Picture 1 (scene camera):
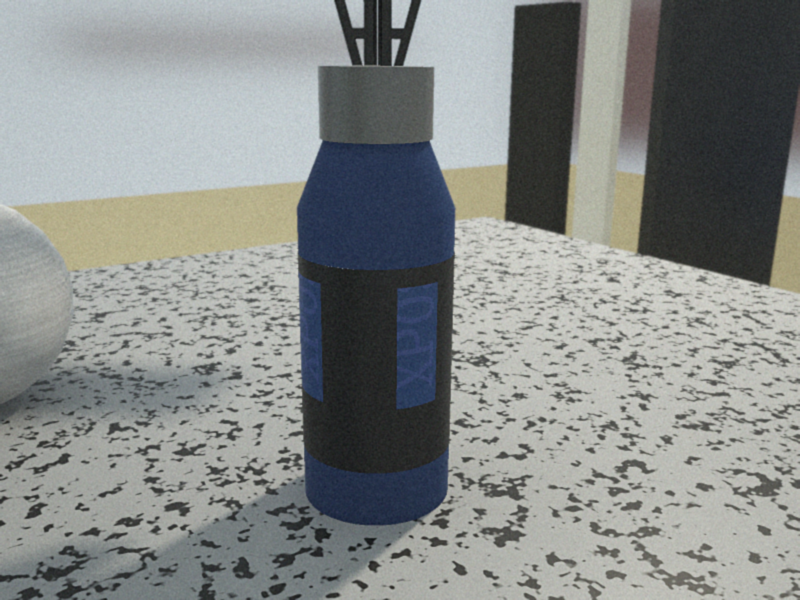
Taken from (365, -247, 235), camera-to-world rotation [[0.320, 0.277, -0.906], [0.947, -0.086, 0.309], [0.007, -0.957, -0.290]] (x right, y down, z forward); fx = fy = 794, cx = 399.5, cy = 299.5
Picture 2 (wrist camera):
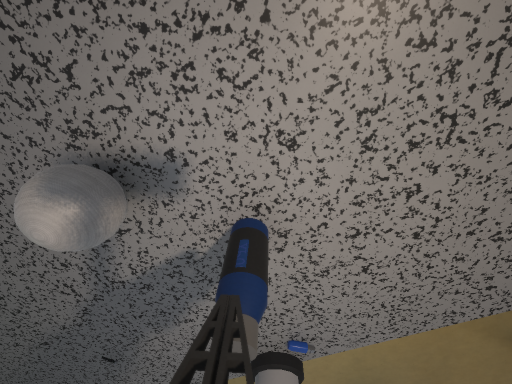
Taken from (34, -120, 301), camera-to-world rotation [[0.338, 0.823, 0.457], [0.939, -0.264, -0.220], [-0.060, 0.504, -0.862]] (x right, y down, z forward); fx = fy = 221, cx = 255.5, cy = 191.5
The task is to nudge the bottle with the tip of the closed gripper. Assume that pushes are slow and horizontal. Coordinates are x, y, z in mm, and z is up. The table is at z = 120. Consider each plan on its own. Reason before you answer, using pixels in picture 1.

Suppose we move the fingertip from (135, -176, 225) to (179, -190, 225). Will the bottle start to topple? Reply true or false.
Center of mass: (376, 314)
Path: (377, 94) to (375, 102)
The push is 105 mm up, and the edge of the base is 20 mm past the center of mass.
Tipping takes table friction over about 0.2, and most tables have more.
Answer: true

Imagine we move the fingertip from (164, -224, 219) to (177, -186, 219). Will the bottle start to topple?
Center of mass: (376, 314)
Path: (223, 125) to (387, 126)
The push is 99 mm up, and the edge of the base is 20 mm past the center of mass.
Tipping takes table friction over about 0.2, and most tables have more.
Answer: Yes.
